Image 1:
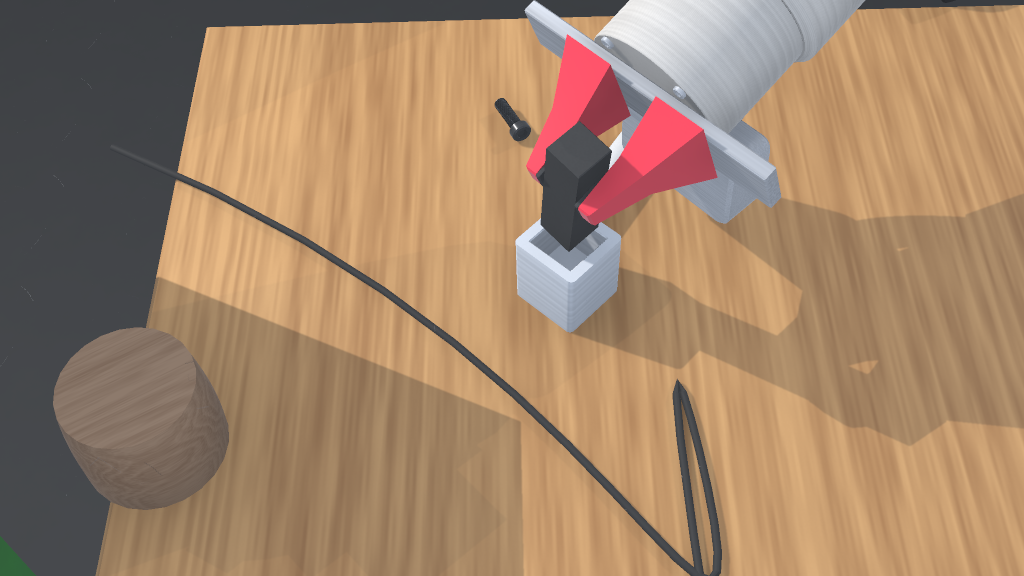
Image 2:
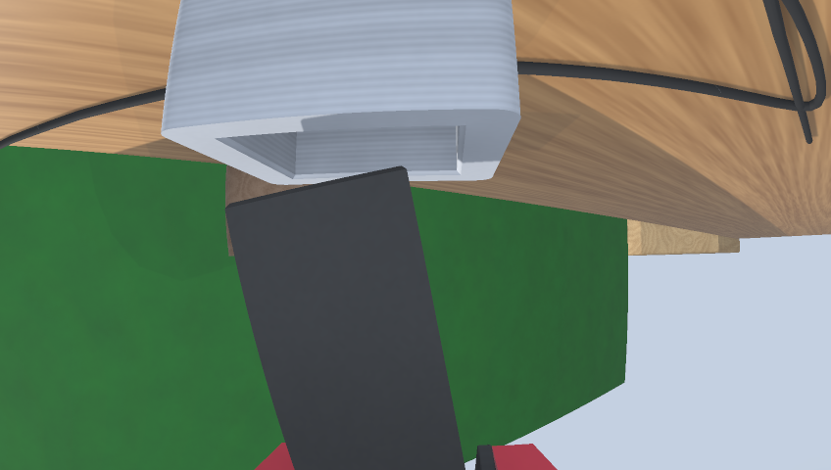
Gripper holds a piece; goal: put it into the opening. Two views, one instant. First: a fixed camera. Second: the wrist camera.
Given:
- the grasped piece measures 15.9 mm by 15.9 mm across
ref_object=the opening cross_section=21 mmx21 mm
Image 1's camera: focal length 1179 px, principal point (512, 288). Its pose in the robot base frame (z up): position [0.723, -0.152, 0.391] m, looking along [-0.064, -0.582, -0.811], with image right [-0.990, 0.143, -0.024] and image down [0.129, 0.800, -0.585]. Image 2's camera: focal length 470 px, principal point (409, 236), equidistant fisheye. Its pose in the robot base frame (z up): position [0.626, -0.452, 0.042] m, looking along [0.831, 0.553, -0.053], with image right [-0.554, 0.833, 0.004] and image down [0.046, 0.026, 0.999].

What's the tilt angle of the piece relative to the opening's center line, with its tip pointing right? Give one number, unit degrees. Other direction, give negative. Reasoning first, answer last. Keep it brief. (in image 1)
Tip at (569, 226)
50 mm back along its center line: (577, 163)
If it were straight, that would be at (571, 137)
The difference has a component of 6.4 px right
At about 2.86 px/mm, that's 6.4 / 2.86 = 2.2 mm
Its rear end leans asin(2.2 / 50) = 3° that way, so its tip points left
So: -3
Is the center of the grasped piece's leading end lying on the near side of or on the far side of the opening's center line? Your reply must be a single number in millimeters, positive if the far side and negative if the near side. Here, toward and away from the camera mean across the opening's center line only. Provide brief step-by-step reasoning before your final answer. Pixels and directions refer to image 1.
Image 1: tip at (569, 226), opening at (568, 239)
Image 2: tip at (328, 186), opening at (357, 158)
Let g be the gap along the axis, d the offset away from image 1's camera, and s the offset to the right in image 1
s ≈ 0.2 mm
In image 1 it looks 5.2 mm out along the axis: 0.62 g + 0.79 d = 5.2
In image 2 it looks 2.9 mm out along the axis: 0.98 g - 0.13 d - 0.17 s = 2.9
Solving: g = 3.5 mm, d = 3.8 mm
So: 3.8
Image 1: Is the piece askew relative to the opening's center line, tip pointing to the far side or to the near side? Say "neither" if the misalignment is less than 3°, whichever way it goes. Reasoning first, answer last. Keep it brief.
If it were straight, the piece would be seen about 39° from end-on
It's seen about 26° from end-on
Its rear end leans 39 - 26 = 13° to the near side, so its tip points to the far side
So: far side
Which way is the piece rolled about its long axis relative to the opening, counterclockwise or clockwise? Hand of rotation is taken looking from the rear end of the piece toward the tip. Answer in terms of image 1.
clockwise
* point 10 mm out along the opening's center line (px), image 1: (568, 223)
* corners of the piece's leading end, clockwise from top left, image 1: (540, 225), (569, 200), (598, 227), (568, 252)
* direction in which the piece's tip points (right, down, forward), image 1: [-0.01, 0.39, 0.92]
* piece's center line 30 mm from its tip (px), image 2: (390, 457)
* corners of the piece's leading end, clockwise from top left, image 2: (223, 204), (405, 164), (407, 175), (275, 203)
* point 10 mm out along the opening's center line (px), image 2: (356, 253)
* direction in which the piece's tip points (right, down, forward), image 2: [-0.20, -0.98, -0.07]
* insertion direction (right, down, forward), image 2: [0.00, -1.00, 0.05]
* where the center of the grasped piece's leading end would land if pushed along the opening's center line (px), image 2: (328, 152)
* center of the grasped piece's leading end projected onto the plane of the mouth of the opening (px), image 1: (569, 231)
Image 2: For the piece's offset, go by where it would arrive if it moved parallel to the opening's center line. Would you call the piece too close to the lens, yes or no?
Yes
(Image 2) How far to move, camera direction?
2.4 mm away from the camera.
